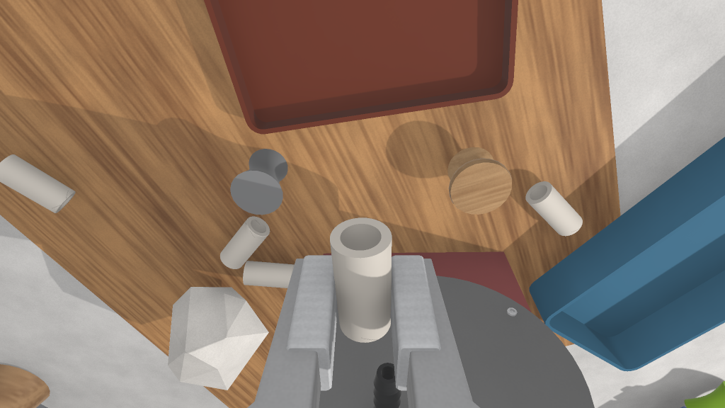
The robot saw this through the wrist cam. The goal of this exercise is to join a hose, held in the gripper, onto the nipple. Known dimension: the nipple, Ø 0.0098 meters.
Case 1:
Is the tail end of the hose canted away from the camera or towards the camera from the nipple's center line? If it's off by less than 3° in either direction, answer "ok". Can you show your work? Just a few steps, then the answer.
If it were straight, the hose would be seen about 40° from end-on
It's seen about 38° from end-on
Its tail end leans 40 - 38 = 2° towards the camera, so its leading end points away from the camera
Final answer: ok
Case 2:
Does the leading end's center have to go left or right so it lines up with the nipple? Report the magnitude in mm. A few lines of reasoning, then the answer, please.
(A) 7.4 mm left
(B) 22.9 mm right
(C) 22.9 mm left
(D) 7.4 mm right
Leading end at (365, 320), nipple at (388, 372)
Gap along the axis ≈ 26.7 mm
Pushed straight on, it lands at (366, 373)
Its miss has a component of 22.1 px left
Scale that way ≈ 2.98 px/mm
Offset = 22.1 / 2.98 = 7.4 mm
Final answer: D
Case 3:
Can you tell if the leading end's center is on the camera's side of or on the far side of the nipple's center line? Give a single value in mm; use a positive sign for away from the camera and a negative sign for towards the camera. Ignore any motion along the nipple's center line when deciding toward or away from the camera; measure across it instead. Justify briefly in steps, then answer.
Leading end at (365, 320), nipple at (388, 372)
Gap along the axis ≈ 26.7 mm
Pushed straight on, it lands at (366, 373)
Its miss has a component of 1.6 px towards the camera
Scale that way ≈ 2.72 px/mm
Offset = 1.6 / 2.72 = 0.6 mm
Final answer: -0.6
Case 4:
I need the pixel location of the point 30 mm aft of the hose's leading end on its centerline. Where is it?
(361, 244)
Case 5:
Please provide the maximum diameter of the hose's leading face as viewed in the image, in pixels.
51 px
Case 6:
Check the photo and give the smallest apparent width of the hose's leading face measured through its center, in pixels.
42 px
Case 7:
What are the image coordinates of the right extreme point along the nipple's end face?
(399, 373)
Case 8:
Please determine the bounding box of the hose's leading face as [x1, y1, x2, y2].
[339, 300, 391, 343]
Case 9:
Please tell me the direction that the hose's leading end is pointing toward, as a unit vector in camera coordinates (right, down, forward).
[0.04, 0.81, 0.59]
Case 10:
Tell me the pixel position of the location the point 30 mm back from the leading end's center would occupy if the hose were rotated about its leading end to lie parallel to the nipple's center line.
(364, 242)
